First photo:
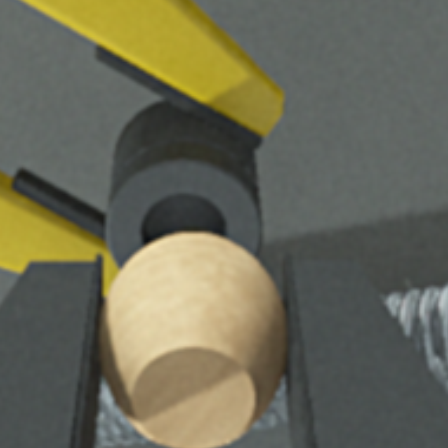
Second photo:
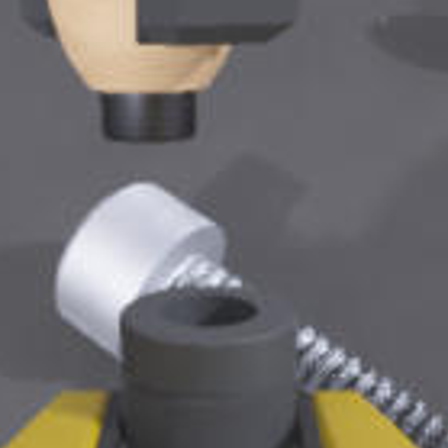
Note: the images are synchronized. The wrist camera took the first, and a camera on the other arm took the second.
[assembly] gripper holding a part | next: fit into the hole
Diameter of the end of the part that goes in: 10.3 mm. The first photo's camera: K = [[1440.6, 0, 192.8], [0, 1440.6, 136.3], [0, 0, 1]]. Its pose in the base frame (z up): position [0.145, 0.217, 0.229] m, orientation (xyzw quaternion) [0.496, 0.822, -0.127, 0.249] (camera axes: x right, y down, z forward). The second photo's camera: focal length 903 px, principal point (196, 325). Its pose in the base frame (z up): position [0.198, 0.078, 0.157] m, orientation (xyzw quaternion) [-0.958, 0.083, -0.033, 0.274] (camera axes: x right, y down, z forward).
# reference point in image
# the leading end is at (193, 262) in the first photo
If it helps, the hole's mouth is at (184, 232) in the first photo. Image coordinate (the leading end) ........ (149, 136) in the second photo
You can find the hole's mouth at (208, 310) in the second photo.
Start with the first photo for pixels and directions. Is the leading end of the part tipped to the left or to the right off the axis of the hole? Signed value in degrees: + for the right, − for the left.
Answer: 0
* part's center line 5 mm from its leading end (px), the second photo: (148, 88)
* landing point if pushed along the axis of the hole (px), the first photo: (193, 187)

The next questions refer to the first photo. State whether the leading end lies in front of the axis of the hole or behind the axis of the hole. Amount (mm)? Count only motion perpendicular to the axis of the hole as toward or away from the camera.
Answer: 7 mm in front

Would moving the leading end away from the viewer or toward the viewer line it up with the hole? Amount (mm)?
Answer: 7 mm away
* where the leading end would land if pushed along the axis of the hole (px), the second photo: (154, 317)

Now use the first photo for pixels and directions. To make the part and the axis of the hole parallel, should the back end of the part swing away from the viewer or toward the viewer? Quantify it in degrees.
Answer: 0 deg
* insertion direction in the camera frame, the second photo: [0.01, 0.94, 0.34]
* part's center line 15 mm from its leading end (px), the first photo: (193, 327)
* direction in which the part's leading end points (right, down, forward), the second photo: [0.01, 0.94, 0.34]

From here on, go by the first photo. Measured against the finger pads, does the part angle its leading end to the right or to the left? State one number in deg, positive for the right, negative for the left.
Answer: 0
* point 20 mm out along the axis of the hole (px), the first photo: (183, 308)

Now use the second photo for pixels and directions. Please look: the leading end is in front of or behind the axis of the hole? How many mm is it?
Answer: 2 mm in front
